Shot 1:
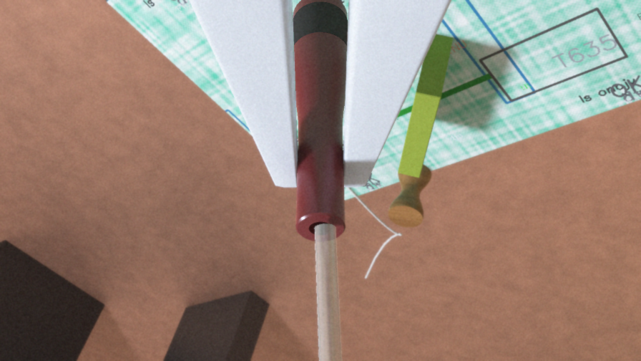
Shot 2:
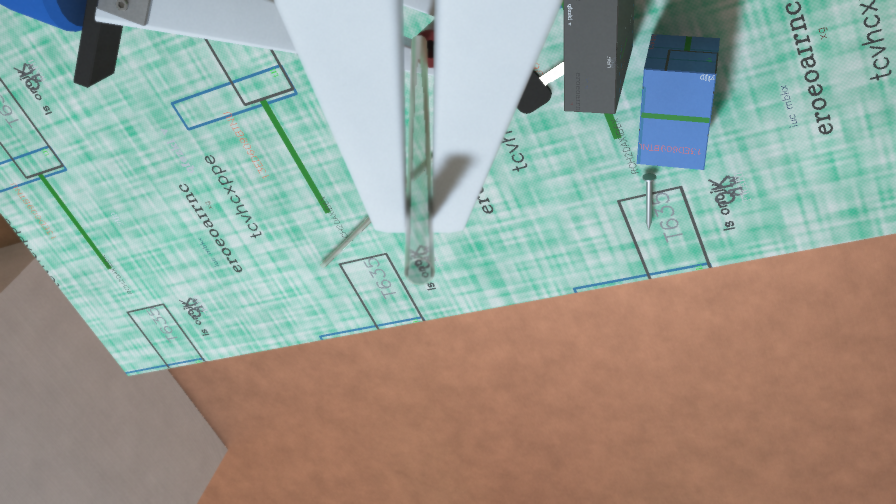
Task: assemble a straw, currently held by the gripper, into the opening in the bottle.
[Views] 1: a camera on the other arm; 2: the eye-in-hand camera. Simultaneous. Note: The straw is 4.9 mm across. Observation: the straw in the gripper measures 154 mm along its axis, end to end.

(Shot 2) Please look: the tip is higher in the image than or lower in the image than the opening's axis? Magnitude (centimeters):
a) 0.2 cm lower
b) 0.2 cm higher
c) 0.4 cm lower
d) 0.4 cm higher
b
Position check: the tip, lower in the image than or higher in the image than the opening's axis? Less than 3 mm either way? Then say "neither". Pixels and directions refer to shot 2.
neither
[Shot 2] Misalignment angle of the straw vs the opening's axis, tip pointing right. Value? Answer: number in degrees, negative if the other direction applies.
-12
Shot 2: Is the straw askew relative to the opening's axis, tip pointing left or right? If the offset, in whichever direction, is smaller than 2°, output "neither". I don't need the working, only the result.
Left
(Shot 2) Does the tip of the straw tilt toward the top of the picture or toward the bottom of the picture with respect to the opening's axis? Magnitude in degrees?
Up, 2°
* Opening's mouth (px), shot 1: [320, 228]
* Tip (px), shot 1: [325, 228]
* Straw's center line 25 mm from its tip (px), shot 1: [329, 335]
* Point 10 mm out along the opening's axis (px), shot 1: [320, 264]
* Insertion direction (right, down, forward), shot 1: [0.00, -0.78, 0.63]
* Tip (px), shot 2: [419, 43]
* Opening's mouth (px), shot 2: [430, 49]
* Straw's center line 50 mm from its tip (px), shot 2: [419, 89]
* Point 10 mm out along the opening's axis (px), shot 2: [423, 56]
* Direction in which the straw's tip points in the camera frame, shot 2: [-0.03, -0.44, 0.90]
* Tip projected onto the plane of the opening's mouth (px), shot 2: [420, 41]
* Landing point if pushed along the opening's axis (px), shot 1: [325, 219]
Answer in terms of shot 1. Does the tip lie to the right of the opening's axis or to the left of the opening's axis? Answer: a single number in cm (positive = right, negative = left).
0.1
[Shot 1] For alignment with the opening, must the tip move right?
No
